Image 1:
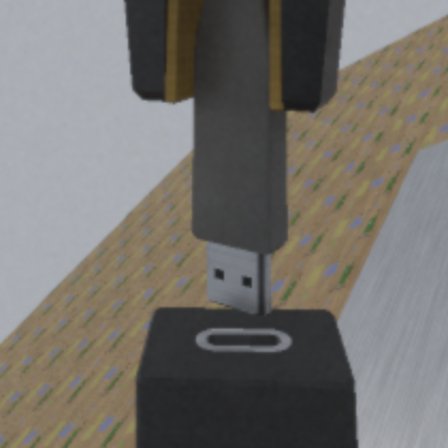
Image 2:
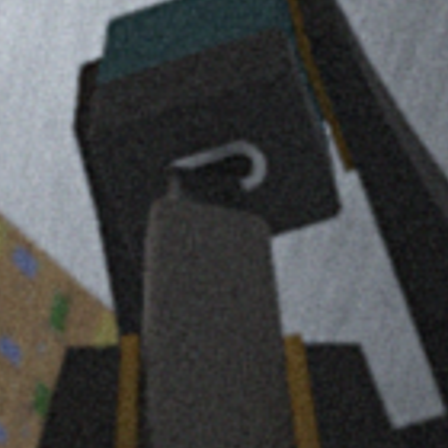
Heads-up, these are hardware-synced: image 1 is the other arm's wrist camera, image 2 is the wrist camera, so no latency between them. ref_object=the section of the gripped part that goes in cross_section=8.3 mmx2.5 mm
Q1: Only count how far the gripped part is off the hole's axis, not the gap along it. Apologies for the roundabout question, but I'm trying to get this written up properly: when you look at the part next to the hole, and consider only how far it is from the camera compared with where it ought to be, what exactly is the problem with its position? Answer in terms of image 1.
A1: It's too far from the camera

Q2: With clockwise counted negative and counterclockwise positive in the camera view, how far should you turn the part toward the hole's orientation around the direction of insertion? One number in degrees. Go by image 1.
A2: +30°

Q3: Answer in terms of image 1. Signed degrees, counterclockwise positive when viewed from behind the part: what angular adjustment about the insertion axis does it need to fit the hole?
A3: +30

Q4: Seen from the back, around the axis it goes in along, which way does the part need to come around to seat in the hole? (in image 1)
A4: Counterclockwise

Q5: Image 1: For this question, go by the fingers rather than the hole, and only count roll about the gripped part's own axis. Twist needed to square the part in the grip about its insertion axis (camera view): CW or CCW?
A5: CCW

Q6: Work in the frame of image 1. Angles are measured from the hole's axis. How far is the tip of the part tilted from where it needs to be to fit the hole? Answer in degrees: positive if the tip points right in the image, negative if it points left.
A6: -2°

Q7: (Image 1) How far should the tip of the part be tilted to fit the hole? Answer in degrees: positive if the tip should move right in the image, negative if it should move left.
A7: +2°
